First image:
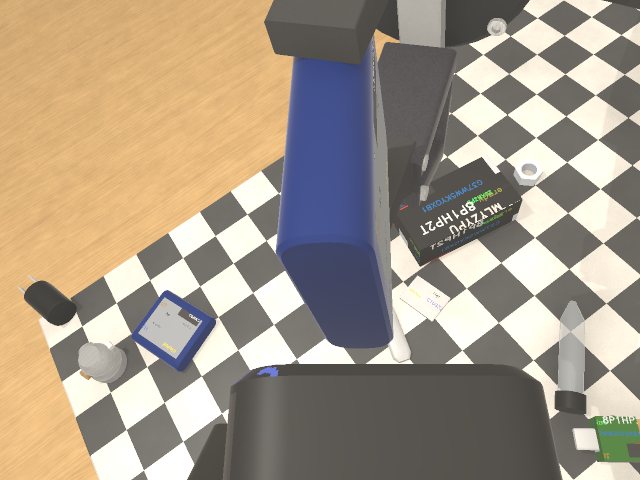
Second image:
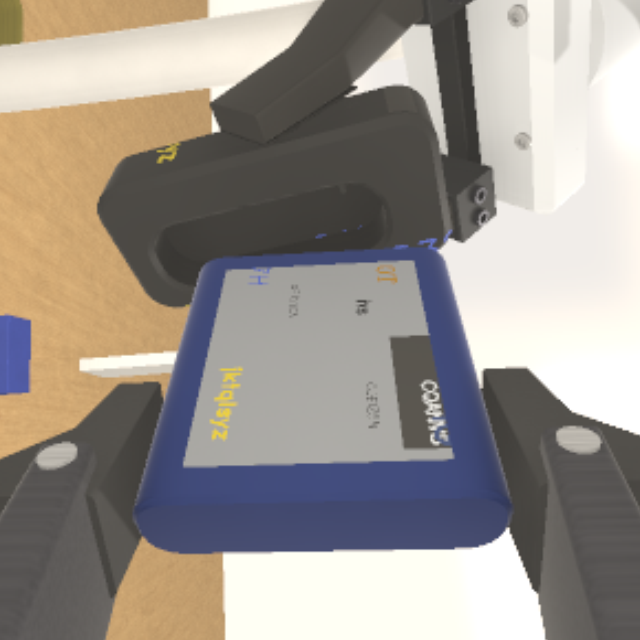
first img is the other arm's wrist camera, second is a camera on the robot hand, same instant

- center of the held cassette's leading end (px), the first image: (345,308)
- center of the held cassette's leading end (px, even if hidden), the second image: (321,278)
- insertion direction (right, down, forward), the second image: [0.01, -0.66, 0.75]
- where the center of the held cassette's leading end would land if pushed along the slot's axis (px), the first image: (347,408)
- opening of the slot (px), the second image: (268,242)
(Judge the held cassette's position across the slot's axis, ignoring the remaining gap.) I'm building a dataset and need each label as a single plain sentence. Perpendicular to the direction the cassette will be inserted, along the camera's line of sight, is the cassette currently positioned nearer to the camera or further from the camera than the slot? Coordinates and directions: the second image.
It is positioned nearer to the camera.
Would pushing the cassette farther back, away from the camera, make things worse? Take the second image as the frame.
No
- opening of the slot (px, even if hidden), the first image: (344,421)
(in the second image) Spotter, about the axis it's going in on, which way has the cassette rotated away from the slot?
Clockwise
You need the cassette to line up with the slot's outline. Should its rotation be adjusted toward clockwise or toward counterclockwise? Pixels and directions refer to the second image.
It should be adjusted toward counterclockwise.
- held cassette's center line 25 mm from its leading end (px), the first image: (346,190)
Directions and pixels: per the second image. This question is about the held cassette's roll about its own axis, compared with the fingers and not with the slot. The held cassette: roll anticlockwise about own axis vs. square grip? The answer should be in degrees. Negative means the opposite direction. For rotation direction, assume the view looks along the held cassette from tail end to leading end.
0
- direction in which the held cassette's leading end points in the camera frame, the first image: [-0.04, 0.88, -0.48]
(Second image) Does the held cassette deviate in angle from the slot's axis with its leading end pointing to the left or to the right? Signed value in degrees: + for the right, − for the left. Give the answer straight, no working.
1
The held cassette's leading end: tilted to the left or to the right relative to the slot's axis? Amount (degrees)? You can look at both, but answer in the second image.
right, 1°
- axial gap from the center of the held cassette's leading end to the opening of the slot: 17 mm
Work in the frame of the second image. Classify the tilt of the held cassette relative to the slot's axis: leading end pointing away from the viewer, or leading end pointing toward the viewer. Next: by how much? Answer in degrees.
away, 2°
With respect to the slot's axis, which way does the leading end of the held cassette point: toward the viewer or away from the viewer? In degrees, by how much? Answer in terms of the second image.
away, 2°
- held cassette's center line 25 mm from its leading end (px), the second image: (320,368)
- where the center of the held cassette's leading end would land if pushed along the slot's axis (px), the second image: (321,230)
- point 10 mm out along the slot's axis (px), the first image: (343,366)
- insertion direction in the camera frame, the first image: [0.00, 0.88, -0.48]
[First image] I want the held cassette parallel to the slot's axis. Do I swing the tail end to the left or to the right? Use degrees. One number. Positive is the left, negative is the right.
2
